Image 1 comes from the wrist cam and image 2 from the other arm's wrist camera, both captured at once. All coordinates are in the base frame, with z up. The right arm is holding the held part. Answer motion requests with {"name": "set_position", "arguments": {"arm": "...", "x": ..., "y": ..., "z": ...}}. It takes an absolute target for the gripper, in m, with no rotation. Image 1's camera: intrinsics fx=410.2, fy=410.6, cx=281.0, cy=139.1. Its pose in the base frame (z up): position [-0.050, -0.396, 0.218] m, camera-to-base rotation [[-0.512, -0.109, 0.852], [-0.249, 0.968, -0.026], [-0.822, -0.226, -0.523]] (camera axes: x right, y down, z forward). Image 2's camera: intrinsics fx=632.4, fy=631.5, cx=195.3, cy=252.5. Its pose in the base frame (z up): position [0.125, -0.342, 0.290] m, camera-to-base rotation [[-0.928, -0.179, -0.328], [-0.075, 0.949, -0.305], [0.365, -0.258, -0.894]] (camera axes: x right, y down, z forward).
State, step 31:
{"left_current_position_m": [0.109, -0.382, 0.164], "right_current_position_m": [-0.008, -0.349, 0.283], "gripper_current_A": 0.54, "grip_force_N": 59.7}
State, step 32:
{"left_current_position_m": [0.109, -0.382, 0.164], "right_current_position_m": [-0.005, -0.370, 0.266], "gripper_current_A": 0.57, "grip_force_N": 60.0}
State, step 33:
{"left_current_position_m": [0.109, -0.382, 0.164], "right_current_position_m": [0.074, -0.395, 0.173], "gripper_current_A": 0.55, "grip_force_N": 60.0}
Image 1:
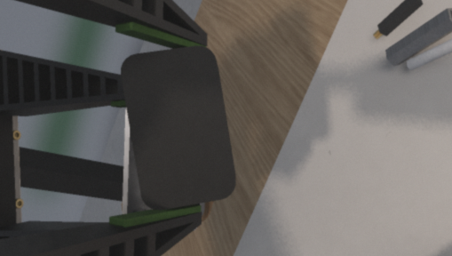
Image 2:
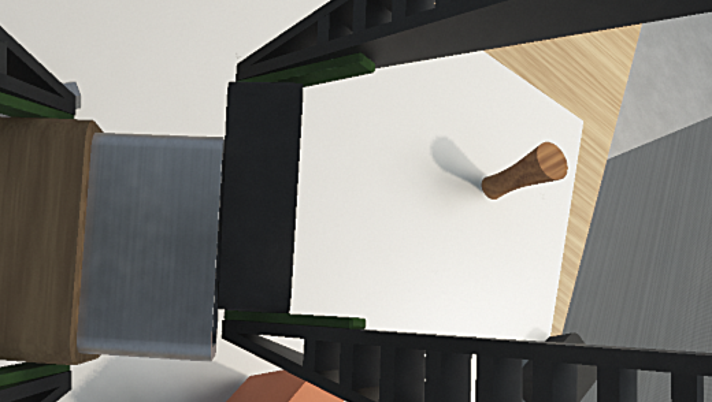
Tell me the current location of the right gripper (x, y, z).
[0.074, -0.395, 0.173]

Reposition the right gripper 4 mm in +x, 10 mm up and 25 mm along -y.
{"name": "set_position", "arguments": {"arm": "right", "x": 0.078, "y": -0.420, "z": 0.183}}

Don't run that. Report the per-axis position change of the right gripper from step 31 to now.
[0.082, -0.046, -0.110]

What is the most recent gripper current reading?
0.55 A
